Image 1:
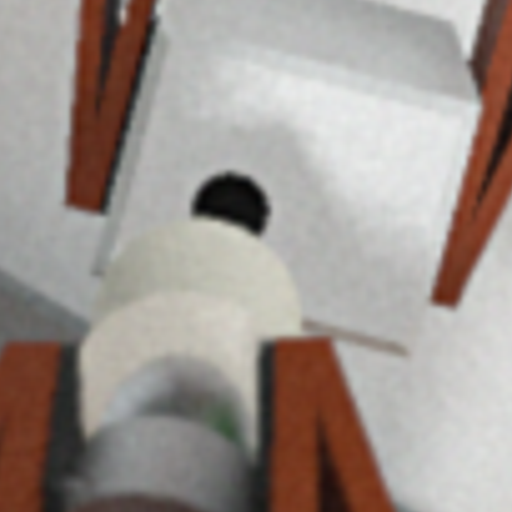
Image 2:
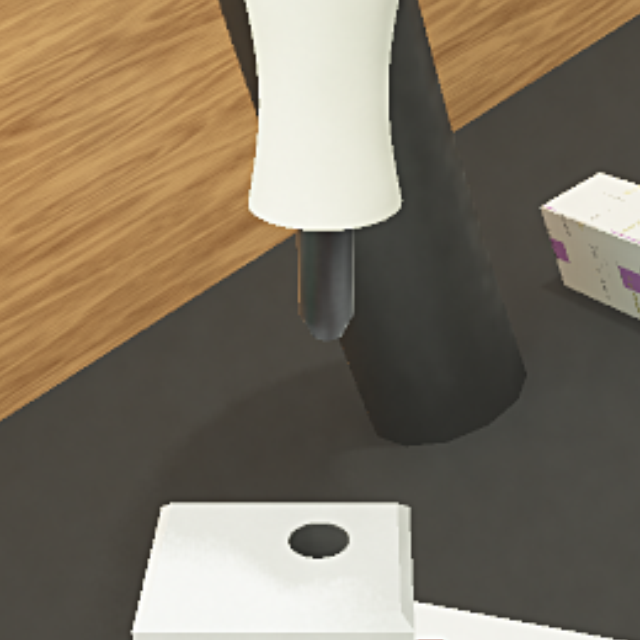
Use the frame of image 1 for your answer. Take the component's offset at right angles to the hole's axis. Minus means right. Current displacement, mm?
1 mm
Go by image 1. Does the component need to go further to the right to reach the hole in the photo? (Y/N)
Y
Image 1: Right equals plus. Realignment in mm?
1 mm
